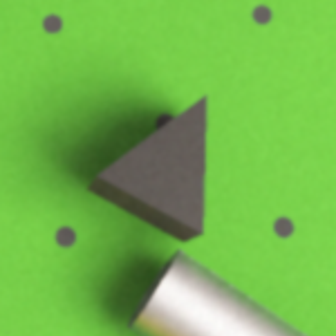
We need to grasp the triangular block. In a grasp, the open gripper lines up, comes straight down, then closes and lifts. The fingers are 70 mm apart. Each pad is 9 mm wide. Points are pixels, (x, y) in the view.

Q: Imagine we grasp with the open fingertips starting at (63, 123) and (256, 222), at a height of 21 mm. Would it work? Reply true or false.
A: true
